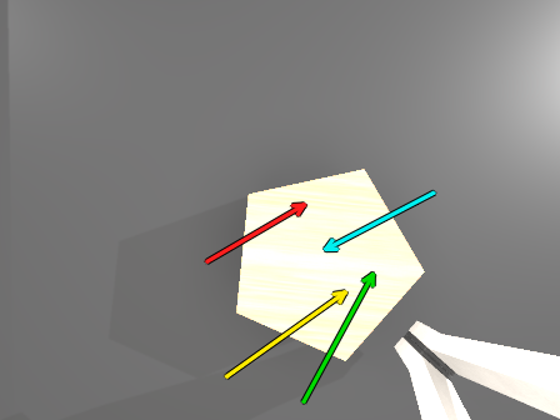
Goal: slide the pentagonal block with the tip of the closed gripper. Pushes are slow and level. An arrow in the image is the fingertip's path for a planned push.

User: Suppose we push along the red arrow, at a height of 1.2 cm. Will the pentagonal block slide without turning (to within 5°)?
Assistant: No

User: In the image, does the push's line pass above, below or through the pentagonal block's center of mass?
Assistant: Above it

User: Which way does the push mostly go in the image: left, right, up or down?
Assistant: right

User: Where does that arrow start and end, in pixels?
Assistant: From (207, 261) to (304, 205)
